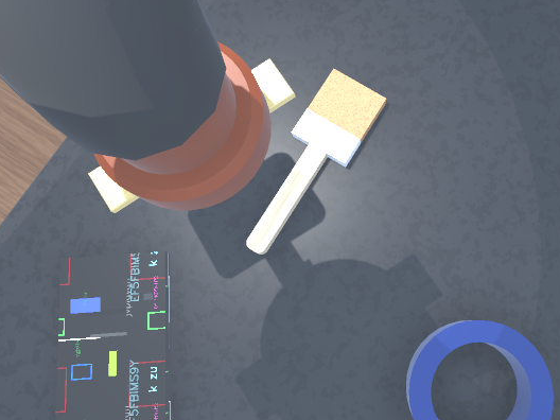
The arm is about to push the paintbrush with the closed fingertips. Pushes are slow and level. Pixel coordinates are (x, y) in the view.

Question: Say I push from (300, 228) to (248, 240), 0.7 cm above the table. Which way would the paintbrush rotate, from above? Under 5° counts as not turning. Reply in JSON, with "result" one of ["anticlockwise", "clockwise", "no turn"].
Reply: {"result": "clockwise"}
